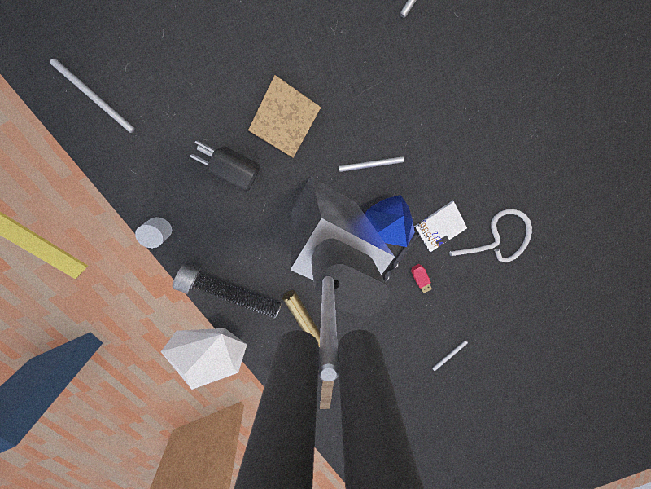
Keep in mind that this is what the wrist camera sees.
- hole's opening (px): (334, 284)
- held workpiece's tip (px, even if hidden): (328, 280)
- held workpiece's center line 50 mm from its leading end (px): (328, 336)
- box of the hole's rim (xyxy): [328, 279, 339, 289]
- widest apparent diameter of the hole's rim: 11 px
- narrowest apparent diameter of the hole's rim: 9 px
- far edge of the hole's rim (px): (335, 288)
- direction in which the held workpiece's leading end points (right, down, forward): [-0.02, -0.24, 0.97]
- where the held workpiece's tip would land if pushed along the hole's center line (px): (327, 277)

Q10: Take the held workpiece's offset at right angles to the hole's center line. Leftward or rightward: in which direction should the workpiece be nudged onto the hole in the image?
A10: Rightward

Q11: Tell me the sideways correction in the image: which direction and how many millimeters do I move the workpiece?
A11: Right, 3 mm

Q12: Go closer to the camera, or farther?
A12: Farther.

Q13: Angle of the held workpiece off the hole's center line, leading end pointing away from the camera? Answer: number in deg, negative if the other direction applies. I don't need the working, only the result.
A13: 12

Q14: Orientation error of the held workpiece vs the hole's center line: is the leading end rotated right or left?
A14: right

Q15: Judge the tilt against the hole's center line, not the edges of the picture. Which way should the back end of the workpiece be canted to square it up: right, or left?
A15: It should be canted right.
